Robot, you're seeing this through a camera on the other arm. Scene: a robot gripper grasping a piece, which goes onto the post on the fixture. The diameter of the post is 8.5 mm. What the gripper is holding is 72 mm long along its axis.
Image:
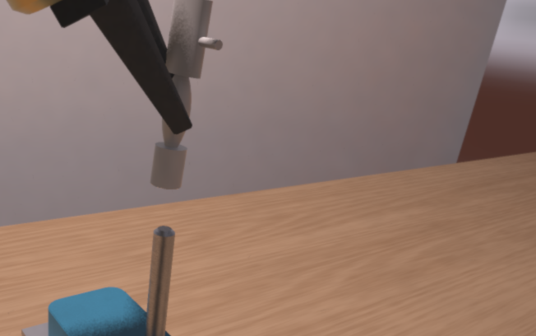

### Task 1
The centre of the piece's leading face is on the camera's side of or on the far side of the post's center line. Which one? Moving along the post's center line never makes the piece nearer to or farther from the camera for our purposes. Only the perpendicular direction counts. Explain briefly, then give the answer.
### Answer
Leading end at (165, 184), post at (164, 228)
Gap along the axis ≈ 11.2 mm
Pushed straight on, it lands at (163, 209)
Its miss has a component of 18.6 px away from the camera
Scale that way ≈ 0.94 px/mm
Offset = 18.6 / 0.94 = 19.8 mm
=> far side
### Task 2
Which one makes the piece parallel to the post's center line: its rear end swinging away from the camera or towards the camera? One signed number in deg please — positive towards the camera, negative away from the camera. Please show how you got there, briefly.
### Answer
If it were straight, the piece would be seen about 71° from end-on
It's seen about 73° from end-on
Its rear end leans 73 - 71 = 2° away from the camera, so its leading end points towards the camera
=> 2
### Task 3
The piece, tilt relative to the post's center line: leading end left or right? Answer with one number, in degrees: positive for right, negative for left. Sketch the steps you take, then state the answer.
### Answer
Leading end at (165, 184)
50 mm back along its center line: (184, 60)
If it were straight, that would be at (176, 59)
The difference has a component of 7.1 px right
At about 2.63 px/mm, that's 7.1 / 2.63 = 2.7 mm
Its rear end leans asin(2.7 / 50) = 3° that way, so its leading end points left
=> -3
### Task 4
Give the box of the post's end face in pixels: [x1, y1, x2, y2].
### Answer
[157, 225, 171, 231]
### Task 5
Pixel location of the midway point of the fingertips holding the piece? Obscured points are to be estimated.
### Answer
(183, 123)
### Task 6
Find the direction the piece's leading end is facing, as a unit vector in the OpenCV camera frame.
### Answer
[-0.16, 0.93, 0.34]
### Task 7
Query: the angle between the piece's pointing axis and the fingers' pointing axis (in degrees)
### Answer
36
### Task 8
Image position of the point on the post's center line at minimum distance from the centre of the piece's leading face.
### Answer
(167, 201)
